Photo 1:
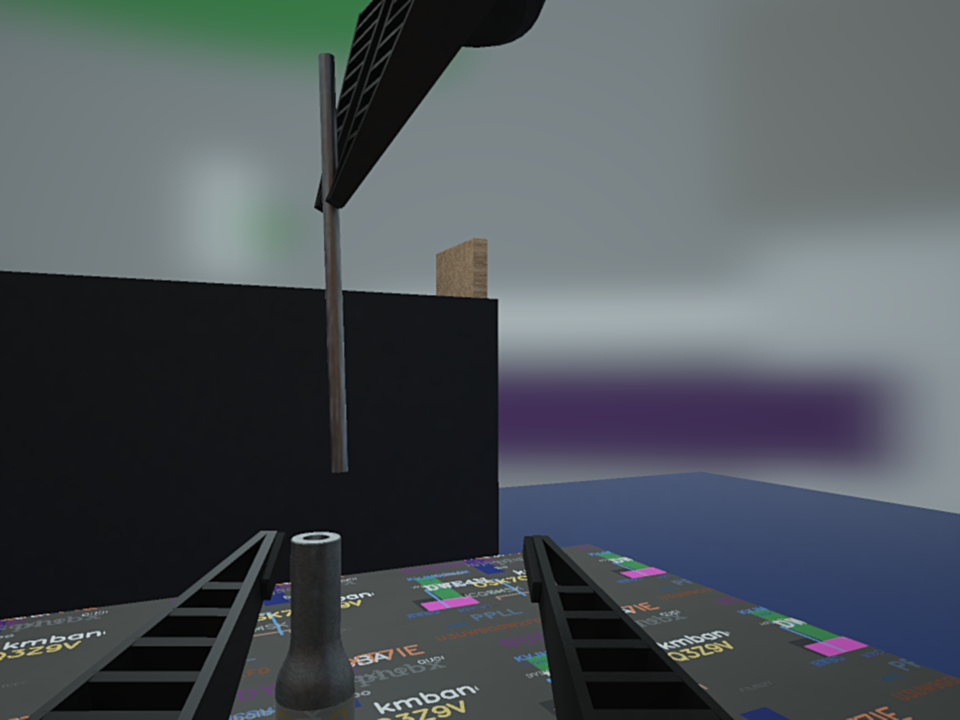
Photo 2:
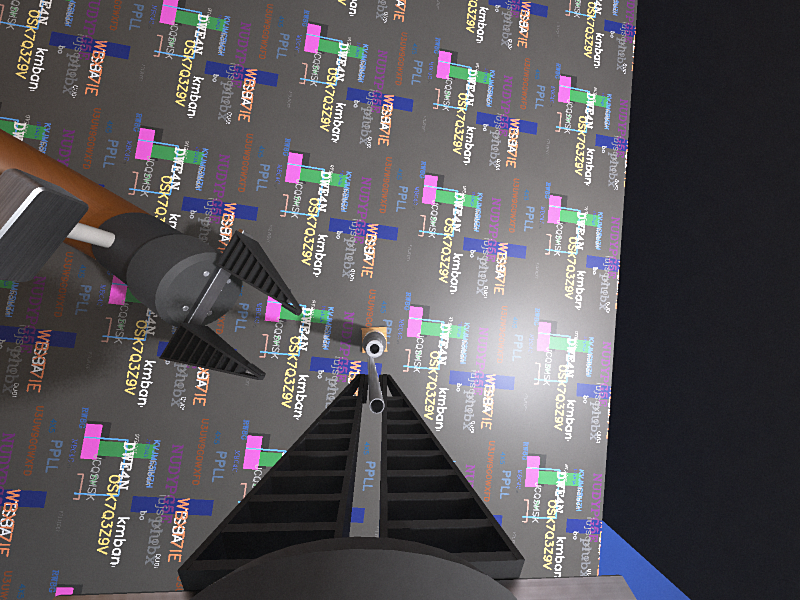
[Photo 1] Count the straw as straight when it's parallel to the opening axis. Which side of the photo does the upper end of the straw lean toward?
The left.
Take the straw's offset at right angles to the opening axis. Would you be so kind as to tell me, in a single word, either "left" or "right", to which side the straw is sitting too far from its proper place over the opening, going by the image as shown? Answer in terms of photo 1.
right
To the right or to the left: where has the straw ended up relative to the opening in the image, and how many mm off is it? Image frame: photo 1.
To the right, 7.1 mm
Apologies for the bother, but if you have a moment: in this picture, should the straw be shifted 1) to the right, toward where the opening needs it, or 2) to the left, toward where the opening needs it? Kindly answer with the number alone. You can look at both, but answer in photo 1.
2
